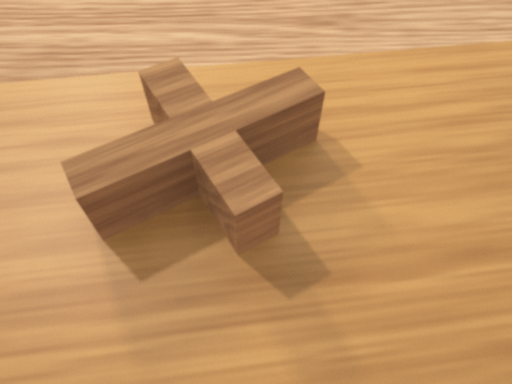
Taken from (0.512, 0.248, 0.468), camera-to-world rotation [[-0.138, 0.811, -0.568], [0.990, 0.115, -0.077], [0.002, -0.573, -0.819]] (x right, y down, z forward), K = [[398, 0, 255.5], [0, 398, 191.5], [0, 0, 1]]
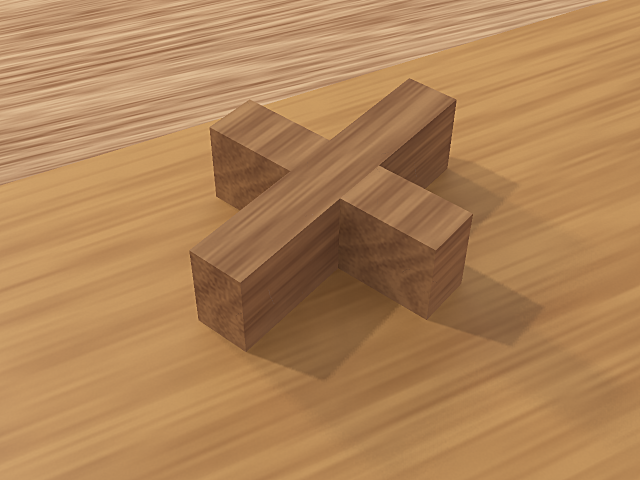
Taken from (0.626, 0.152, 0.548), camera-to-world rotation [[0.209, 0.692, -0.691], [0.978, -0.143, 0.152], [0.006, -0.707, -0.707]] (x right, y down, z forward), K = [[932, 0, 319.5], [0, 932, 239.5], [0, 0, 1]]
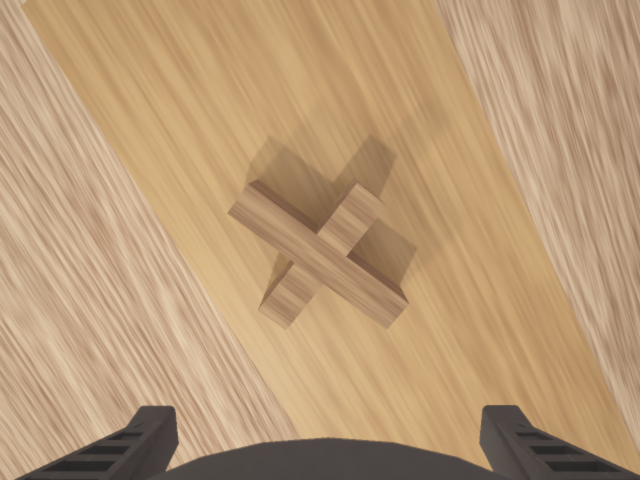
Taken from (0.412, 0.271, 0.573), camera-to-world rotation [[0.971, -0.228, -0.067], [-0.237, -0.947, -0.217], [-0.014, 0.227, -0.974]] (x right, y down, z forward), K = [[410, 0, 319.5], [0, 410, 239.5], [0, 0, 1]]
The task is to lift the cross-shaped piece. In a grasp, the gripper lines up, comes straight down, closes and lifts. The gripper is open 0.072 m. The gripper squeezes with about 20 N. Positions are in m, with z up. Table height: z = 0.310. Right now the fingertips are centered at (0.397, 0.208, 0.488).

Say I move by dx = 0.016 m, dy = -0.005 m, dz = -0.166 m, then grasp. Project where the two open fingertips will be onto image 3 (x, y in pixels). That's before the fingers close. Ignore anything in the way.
(296, 252) and (410, 251)

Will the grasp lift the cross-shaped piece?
No.
